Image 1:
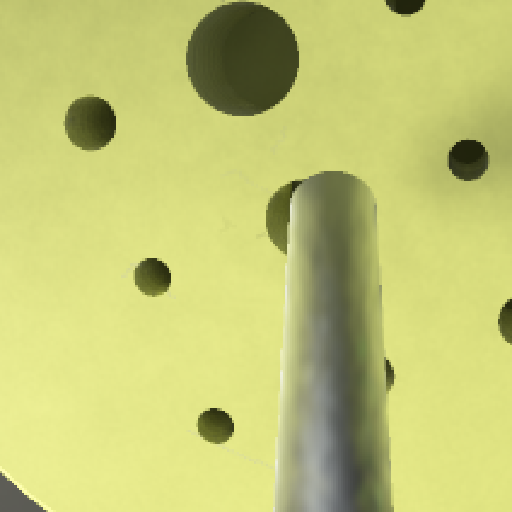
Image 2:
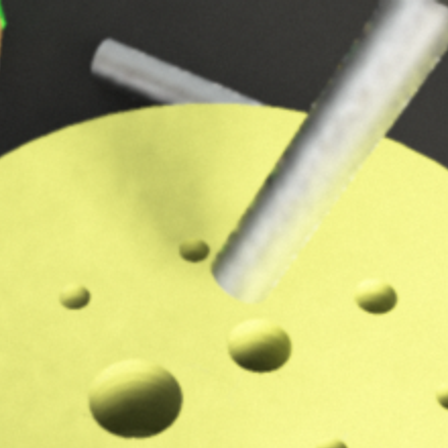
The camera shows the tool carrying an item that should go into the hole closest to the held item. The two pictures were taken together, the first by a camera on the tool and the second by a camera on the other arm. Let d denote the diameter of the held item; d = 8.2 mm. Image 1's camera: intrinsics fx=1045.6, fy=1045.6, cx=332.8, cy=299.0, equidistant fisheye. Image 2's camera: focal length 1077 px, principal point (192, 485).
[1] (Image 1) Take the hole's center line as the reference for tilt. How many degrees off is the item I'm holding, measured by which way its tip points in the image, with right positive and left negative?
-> -6°
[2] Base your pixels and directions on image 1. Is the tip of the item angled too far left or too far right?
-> Too far left
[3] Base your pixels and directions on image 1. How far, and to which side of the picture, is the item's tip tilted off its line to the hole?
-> 6° to the left
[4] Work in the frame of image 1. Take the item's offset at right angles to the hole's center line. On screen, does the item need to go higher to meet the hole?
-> No
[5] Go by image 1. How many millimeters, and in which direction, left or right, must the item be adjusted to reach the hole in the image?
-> 4.0 mm, left
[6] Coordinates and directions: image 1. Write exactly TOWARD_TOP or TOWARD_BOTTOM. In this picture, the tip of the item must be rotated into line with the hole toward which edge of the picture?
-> TOWARD_BOTTOM
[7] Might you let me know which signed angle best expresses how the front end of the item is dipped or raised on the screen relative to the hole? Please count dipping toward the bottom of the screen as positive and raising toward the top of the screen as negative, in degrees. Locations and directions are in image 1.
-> -26°
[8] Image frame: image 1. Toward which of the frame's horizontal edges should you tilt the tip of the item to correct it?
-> Toward the bottom edge
